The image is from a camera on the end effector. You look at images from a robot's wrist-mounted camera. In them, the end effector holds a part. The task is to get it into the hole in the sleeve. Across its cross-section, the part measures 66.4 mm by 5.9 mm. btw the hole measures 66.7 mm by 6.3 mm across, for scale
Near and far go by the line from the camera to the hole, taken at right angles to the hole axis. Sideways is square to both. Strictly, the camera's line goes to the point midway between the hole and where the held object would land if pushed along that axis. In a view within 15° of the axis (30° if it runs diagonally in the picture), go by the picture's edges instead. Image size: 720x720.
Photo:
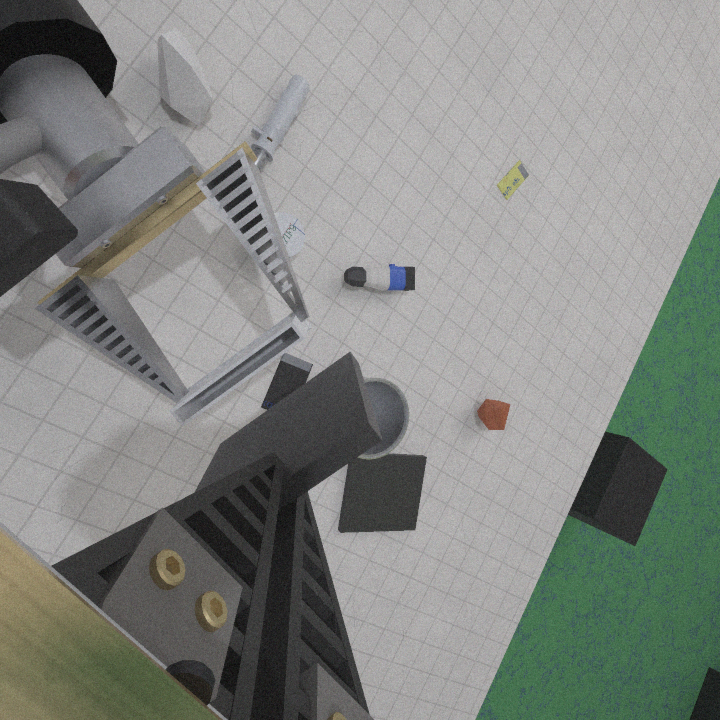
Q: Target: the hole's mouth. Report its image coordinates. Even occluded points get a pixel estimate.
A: [236, 375]
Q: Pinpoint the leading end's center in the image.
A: [288, 403]
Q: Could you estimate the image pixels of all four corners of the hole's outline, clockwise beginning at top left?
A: [173, 411], [291, 326], [300, 337], [183, 422]
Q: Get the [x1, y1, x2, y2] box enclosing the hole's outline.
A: [173, 326, 300, 422]
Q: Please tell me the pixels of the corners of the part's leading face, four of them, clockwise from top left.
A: [220, 443], [350, 351], [358, 362], [229, 453]
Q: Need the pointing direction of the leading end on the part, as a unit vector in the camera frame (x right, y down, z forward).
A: [-0.08, -0.25, 0.97]
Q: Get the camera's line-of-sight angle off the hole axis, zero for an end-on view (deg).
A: 20°
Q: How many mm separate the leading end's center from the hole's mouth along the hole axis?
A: 20 mm
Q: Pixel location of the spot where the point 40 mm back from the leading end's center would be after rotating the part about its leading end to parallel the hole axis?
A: [277, 445]
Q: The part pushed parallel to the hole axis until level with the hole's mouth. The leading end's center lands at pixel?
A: [292, 388]
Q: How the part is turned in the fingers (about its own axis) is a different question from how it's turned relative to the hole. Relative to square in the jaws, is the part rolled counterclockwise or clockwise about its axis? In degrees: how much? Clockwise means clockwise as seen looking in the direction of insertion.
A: 0°
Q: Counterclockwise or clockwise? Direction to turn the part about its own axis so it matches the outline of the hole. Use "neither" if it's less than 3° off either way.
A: neither
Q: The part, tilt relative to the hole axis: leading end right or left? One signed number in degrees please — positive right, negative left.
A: -1
